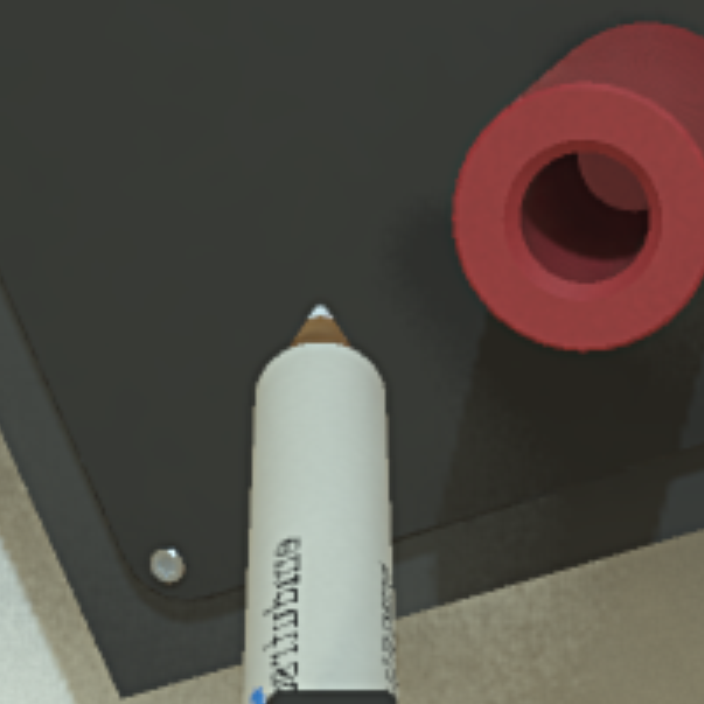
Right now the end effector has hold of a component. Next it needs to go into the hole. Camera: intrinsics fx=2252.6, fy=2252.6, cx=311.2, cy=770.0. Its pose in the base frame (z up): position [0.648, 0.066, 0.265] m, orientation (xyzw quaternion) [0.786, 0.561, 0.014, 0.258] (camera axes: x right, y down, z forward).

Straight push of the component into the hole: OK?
Not yet. Swing the component's rear end 15 degrees left and 15 degrees toward the top of the picture, pivoting on its leading end. Move the component 20.8 mm right and 7.5 mm toward the top of the picture. Then slide it straight in.
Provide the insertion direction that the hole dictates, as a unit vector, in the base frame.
[0.00, 0.00, -1.00]
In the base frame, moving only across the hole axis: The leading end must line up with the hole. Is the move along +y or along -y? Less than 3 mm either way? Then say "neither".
+y
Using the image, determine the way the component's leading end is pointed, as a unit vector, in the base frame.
[-0.33, -0.14, -0.93]
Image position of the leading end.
(320, 311)
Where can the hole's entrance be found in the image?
(582, 221)
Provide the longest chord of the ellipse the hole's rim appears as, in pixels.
133 px
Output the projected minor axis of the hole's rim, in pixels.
130 px
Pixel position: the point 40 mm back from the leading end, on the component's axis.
(320, 593)
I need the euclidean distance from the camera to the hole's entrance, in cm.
19.3 cm
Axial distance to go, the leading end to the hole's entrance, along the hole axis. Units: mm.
Can't tell exactly from nearly end-on: about 0 to 9 mm. A look from the side would help.
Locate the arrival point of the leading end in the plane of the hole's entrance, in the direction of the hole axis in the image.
(338, 294)
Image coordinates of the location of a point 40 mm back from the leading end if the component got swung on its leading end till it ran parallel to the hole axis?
(166, 453)
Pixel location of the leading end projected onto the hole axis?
(570, 236)
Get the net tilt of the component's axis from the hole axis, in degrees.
21 degrees
